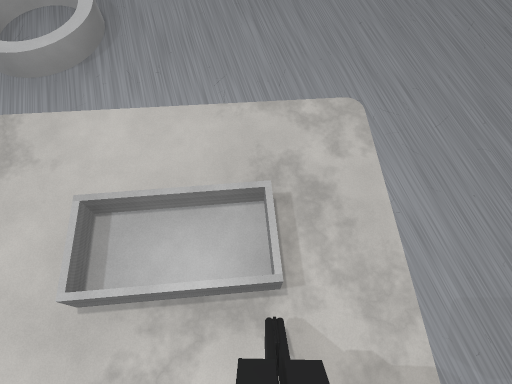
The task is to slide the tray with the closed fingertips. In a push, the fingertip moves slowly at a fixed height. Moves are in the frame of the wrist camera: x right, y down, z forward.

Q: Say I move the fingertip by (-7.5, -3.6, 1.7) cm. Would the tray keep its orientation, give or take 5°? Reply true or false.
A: false

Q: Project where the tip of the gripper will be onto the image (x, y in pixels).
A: (135, 252)

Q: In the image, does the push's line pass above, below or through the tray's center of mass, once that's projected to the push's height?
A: Below it

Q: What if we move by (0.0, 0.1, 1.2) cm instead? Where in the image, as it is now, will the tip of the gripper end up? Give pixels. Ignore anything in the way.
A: (272, 324)

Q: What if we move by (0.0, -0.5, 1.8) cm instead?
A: (272, 308)

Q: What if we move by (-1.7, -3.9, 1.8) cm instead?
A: (240, 246)

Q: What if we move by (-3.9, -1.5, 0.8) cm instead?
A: (198, 295)

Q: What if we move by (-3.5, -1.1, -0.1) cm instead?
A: (202, 309)
